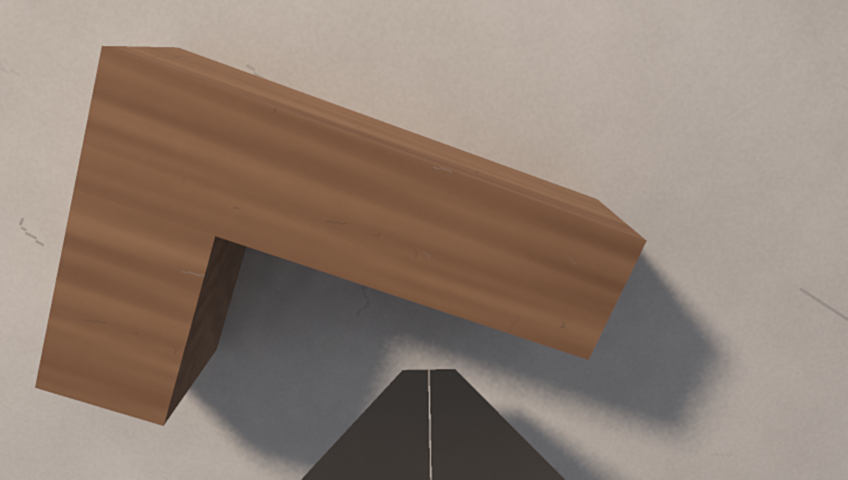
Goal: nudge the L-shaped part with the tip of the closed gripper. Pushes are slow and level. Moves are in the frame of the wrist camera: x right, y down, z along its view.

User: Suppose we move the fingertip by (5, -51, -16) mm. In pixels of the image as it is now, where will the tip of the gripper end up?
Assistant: (465, 94)

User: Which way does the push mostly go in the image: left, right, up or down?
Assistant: up

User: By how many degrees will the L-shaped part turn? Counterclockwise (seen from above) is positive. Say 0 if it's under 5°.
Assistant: 46

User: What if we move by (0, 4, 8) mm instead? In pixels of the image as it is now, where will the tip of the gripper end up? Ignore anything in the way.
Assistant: (428, 405)

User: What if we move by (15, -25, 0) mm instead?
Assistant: (511, 253)
